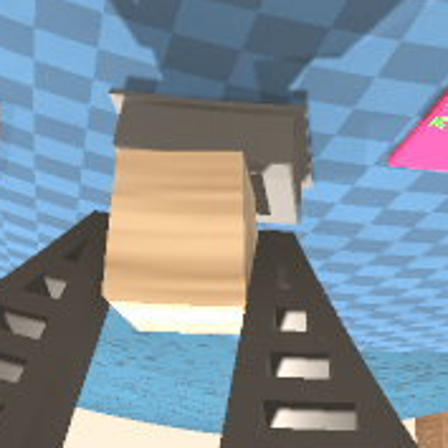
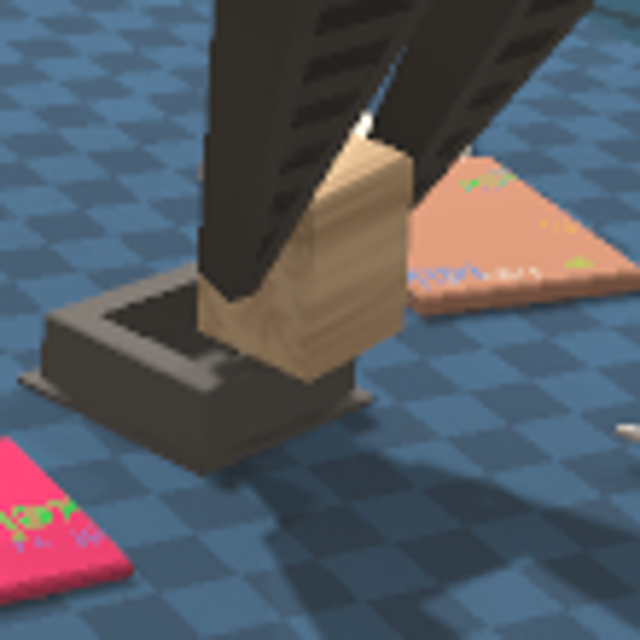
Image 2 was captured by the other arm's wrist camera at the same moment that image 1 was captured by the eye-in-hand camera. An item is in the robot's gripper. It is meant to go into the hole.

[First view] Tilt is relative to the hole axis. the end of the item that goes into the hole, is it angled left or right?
left

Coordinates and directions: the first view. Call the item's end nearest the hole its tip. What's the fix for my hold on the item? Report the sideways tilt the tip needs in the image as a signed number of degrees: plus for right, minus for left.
6°

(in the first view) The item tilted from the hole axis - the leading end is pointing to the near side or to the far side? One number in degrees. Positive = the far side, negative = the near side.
2
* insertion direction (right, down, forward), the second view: [-0.09, 0.90, 0.43]
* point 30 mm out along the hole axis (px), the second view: [220, 93]
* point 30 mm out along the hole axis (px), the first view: [190, 354]
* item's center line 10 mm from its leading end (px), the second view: [304, 260]
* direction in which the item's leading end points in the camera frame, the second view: [-0.03, 0.86, 0.51]
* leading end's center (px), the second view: [301, 333]
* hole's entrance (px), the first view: [211, 192]
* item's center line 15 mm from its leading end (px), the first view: [186, 263]

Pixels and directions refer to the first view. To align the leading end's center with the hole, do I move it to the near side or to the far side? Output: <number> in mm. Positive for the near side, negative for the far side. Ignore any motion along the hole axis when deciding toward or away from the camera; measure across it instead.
-15.1

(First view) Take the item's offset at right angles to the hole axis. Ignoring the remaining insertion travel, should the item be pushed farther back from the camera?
Yes.
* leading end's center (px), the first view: [189, 174]

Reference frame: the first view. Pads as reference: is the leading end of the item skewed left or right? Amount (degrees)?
left, 6°
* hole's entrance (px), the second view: [202, 321]
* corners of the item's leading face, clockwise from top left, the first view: [122, 148], [238, 150], [251, 195], [147, 194]

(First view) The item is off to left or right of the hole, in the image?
Left

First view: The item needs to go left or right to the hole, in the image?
Right
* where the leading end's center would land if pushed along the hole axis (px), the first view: [193, 152]
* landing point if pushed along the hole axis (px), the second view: [298, 362]
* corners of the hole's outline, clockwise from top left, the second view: [97, 315], [200, 278], [307, 327], [205, 366]

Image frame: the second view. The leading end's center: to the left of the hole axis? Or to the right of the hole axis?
right
